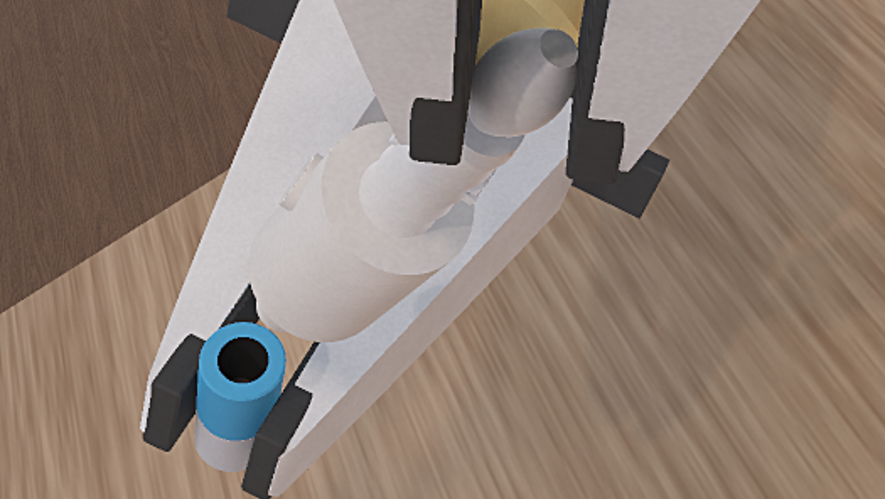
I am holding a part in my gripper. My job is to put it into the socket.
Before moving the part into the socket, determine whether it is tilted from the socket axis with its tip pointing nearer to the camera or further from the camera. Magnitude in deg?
6 degrees further
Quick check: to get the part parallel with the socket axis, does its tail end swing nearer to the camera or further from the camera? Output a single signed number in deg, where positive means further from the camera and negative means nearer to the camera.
6
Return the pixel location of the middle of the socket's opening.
(243, 360)
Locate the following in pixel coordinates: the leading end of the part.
(281, 307)
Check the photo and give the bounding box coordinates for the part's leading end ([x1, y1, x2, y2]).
[256, 283, 304, 331]
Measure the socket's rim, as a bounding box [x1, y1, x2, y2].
[217, 337, 268, 383]
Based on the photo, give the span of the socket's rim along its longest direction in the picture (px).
52
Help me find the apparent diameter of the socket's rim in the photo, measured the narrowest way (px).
46
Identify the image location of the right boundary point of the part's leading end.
(304, 312)
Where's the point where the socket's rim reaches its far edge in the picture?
(246, 337)
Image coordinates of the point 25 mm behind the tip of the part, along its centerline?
(337, 254)
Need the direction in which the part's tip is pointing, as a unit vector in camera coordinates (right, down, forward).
[-0.50, 0.42, 0.76]
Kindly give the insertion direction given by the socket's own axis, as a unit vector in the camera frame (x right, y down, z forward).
[-0.25, 0.55, 0.79]
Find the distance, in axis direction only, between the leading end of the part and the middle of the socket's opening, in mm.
22.2
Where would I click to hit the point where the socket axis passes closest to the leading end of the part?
(250, 302)
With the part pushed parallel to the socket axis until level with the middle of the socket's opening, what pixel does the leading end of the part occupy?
(271, 364)
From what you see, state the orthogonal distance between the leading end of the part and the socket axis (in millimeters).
4.8
